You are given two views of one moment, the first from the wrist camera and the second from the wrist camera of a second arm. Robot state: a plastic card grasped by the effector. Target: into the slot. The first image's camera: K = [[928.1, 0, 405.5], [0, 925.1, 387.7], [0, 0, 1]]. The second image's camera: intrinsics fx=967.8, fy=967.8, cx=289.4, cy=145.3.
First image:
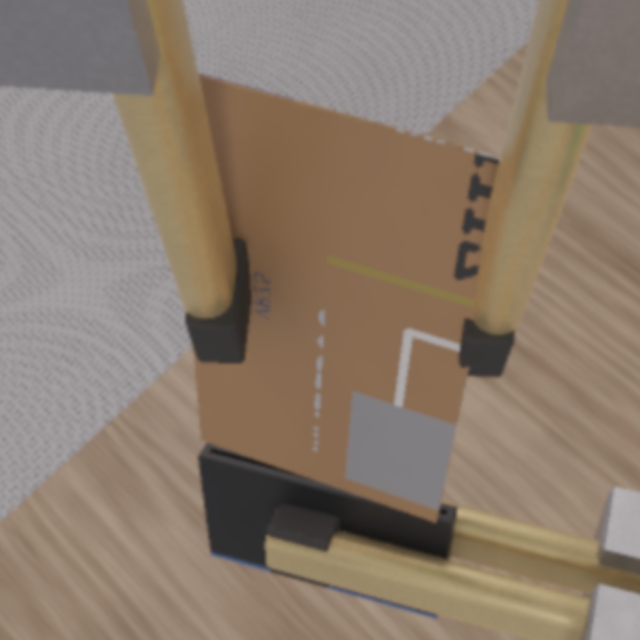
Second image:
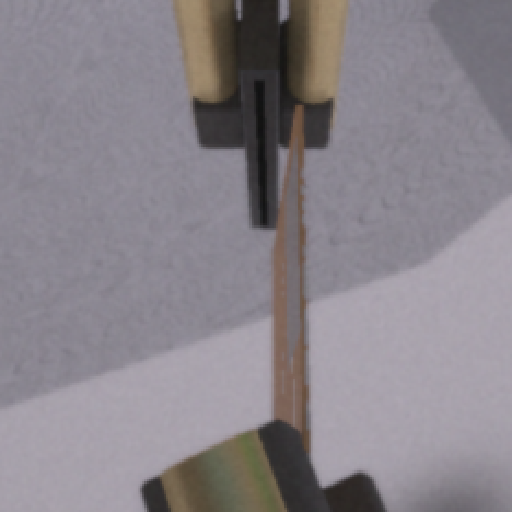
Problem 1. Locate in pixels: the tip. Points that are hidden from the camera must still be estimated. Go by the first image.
[316, 479]
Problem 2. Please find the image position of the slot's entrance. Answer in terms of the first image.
[326, 480]
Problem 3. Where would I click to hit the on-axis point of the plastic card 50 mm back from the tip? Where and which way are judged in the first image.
[325, 299]
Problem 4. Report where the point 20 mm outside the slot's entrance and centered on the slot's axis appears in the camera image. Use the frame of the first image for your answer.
[326, 416]
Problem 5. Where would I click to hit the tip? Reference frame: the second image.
[284, 191]
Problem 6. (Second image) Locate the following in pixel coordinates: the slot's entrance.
[262, 164]
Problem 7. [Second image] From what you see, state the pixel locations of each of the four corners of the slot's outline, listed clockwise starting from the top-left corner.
[253, 83], [264, 83], [268, 224], [260, 224]
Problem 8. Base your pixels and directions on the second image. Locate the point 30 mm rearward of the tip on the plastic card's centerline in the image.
[287, 384]
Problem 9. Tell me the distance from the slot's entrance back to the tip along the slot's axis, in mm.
4 mm
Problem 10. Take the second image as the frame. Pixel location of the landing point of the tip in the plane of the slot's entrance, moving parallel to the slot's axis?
[285, 167]
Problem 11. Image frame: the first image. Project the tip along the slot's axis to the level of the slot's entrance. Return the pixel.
[316, 491]
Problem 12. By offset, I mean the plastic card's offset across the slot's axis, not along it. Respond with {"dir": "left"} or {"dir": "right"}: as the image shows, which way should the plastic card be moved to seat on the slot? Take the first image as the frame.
{"dir": "right"}
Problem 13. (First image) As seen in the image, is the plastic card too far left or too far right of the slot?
Too far left
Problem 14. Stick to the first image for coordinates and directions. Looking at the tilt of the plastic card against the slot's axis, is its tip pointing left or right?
left
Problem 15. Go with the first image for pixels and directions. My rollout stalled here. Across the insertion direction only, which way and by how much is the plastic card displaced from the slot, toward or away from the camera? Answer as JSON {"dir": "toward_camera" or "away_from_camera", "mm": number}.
{"dir": "toward_camera", "mm": 3}
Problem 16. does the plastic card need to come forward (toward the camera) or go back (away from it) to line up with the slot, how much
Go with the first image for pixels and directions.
back, 3 mm
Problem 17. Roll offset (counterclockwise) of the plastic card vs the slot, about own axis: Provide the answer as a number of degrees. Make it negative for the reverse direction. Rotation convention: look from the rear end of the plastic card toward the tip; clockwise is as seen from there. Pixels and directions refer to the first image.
-3.7
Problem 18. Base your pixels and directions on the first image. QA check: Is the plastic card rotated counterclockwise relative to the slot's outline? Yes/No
No
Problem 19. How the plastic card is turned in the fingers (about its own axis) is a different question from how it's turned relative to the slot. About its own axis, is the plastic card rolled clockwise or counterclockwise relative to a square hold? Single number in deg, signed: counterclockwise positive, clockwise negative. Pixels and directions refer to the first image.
-19.2
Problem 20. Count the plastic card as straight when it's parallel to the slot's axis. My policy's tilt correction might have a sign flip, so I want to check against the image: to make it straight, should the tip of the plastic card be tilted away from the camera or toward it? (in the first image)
The tip should be tilted toward the camera.
